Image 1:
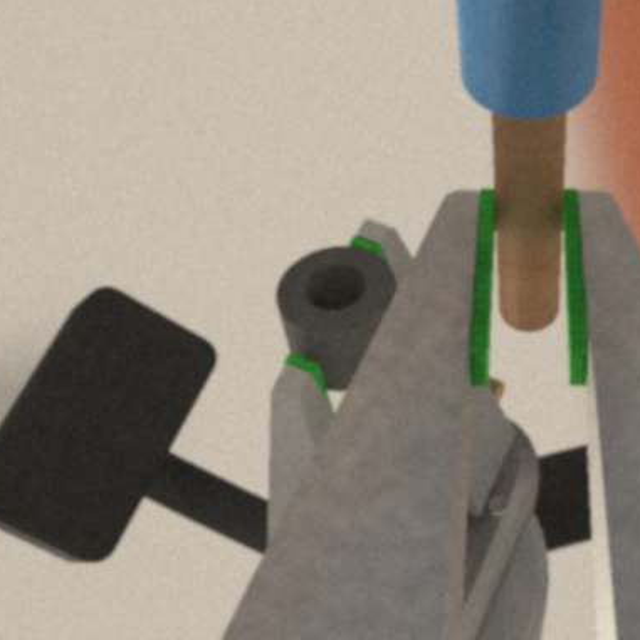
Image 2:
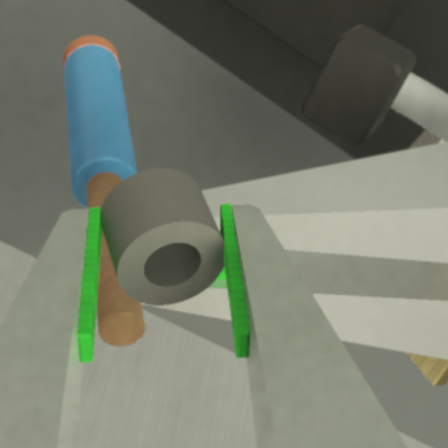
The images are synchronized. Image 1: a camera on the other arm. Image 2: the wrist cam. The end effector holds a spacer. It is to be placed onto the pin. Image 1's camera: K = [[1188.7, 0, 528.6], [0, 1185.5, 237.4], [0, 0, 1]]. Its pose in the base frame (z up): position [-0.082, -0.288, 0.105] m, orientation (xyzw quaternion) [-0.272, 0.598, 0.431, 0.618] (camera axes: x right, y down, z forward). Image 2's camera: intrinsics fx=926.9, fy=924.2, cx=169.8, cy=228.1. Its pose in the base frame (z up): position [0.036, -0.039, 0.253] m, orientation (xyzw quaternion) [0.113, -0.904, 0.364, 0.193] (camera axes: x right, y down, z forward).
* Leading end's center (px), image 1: (335, 286)
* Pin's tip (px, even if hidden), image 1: (529, 308)
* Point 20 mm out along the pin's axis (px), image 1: (529, 379)
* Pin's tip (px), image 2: (122, 331)
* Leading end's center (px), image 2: (151, 209)
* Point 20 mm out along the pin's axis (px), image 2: (131, 415)
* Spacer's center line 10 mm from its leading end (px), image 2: (167, 250)
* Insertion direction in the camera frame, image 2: [-0.12, -0.59, 0.80]
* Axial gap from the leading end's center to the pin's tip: 1.5 mm
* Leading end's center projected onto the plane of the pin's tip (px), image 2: (150, 204)
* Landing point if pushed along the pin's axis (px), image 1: (334, 281)
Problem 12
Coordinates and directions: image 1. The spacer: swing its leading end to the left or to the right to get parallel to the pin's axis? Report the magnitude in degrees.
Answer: 0°
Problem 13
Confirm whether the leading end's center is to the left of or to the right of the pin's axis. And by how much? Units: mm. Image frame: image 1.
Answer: Left, 26.6 mm
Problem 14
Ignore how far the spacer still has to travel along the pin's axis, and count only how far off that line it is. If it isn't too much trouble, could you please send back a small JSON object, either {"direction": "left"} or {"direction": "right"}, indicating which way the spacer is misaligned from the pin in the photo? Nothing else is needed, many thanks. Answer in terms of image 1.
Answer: {"direction": "left"}
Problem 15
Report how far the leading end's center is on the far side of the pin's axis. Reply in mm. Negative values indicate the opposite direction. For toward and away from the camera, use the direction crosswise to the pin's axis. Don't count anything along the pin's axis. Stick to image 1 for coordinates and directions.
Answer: 8.7
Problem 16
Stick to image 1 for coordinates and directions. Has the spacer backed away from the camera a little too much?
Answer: Yes
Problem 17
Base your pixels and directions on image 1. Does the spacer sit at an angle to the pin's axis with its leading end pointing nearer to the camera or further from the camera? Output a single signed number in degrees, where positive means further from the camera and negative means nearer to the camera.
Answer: 9
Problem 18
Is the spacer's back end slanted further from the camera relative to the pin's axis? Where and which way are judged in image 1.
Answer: No
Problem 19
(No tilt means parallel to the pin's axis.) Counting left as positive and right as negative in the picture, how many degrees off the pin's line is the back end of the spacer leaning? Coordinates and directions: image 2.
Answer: -7°
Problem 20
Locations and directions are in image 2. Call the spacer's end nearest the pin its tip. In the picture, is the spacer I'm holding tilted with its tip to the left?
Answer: Yes
